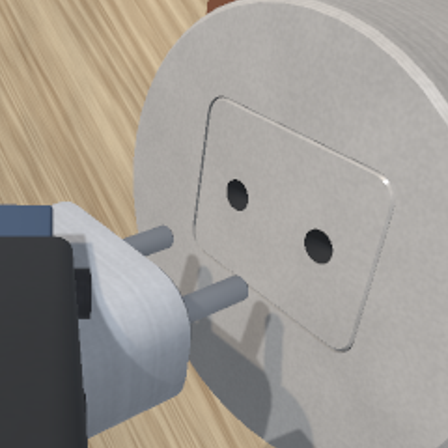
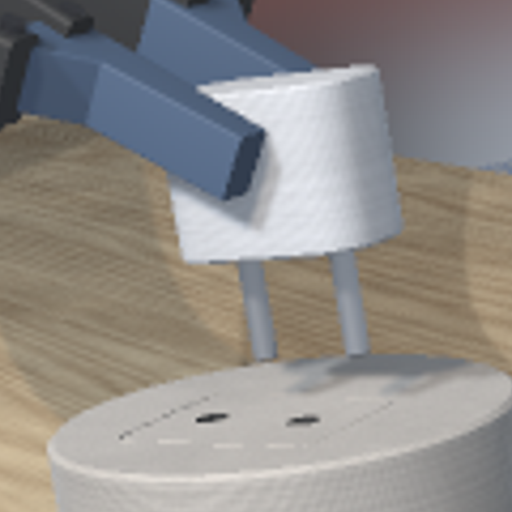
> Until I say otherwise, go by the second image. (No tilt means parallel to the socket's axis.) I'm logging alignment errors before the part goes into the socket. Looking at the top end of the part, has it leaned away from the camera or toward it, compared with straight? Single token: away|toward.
away

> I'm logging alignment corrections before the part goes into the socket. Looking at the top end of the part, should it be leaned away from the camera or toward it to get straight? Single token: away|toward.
toward

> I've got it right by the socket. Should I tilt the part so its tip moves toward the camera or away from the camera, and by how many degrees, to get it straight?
Tip away from the camera, 2°

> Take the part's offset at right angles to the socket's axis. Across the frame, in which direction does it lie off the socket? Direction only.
right

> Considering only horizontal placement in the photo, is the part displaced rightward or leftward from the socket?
It's displaced rightward.

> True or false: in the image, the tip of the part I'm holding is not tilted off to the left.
True

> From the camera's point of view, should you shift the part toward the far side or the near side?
The near side

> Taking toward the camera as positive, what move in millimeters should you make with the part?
4 mm
